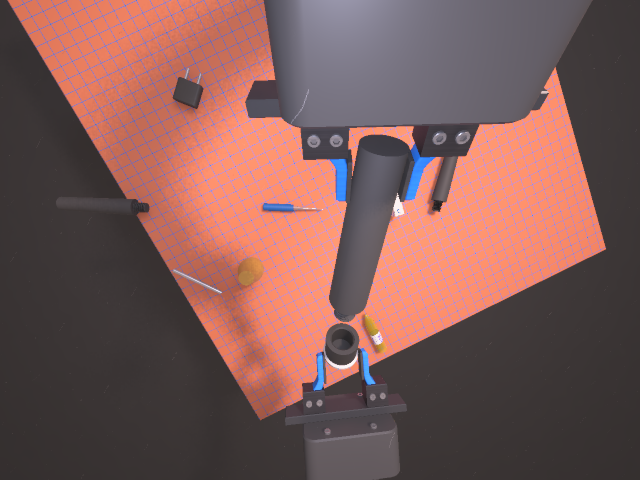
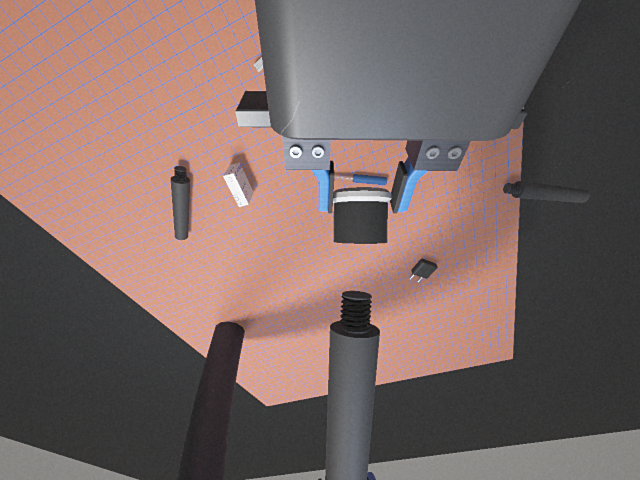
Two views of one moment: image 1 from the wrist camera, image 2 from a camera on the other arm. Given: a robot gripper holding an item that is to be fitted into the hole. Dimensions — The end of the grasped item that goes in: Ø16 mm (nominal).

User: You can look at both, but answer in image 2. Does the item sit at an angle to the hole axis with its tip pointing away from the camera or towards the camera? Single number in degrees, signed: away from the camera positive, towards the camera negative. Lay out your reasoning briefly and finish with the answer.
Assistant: Tip at (356, 293)
50 mm back along its center line: (351, 388)
If it were straight, that would be at (355, 388)
The difference has a component of 0.9 px towards the camera
At about 1.12 px/mm, that's 0.9 / 1.12 = 0.8 mm
Its back end leans asin(0.8 / 50) = 1° that way, so its tip points away from the camera
=> 1
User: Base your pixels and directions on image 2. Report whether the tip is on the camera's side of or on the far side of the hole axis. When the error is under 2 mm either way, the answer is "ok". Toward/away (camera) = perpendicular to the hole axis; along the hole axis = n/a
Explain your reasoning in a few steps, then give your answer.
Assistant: Image 2: tip at (356, 293), hole at (360, 242)
Image 1: tip at (344, 312), hole at (342, 338)
Let g be the gap along the axis, d the offset away from image 2's camera, and s the offset to the right in image 2
s ≈ -1.4 mm
In image 2 it looks 26.6 mm out along the axis: 1.0 g - 0.06 d = 26.6
In image 1 it looks 17.4 mm out along the axis: 0.46 g + 0.8 d - 0.39 s = 17.4
Solving: g = 26.9 mm, d = 5.6 mm
=> Far side
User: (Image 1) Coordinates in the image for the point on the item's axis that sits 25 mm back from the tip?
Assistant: (349, 292)
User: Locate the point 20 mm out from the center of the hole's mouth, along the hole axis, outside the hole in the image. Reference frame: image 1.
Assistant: (344, 325)
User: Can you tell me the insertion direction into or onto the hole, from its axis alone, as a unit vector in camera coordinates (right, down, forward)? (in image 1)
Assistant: [-0.02, 0.73, 0.69]
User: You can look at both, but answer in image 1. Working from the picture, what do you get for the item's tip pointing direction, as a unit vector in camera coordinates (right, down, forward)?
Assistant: [-0.07, 0.72, 0.69]
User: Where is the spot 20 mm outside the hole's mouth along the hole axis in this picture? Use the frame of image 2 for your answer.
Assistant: (359, 282)
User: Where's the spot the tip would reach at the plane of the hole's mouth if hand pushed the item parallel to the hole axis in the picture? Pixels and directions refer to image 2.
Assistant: (357, 241)
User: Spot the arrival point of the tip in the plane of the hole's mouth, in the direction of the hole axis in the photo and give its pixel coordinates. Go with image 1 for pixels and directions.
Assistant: (341, 331)
